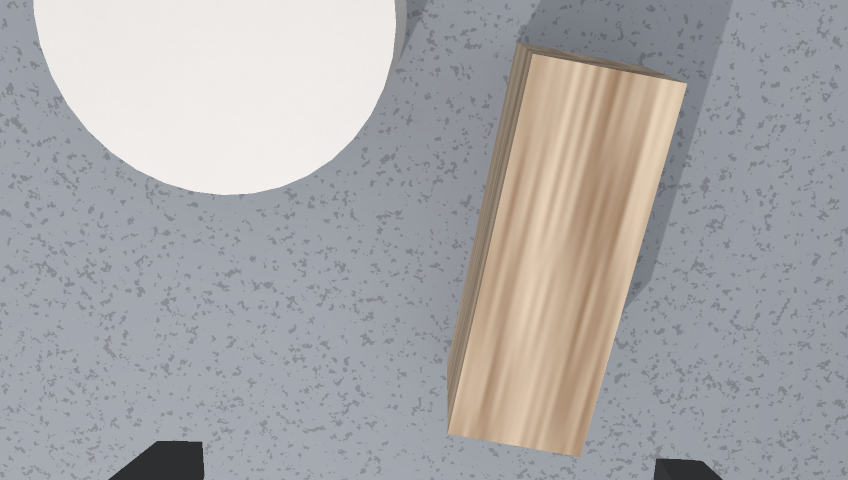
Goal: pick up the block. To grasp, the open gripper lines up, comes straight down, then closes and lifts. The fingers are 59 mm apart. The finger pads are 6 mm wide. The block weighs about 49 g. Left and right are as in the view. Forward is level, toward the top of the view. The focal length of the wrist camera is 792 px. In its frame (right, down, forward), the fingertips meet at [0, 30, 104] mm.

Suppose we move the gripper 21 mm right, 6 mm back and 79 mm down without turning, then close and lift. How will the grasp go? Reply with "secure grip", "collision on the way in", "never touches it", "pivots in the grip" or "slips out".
secure grip

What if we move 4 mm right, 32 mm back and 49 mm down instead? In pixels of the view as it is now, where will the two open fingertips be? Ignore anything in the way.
[305, 456] and [597, 467]

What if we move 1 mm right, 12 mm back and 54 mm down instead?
[288, 357] and [583, 367]
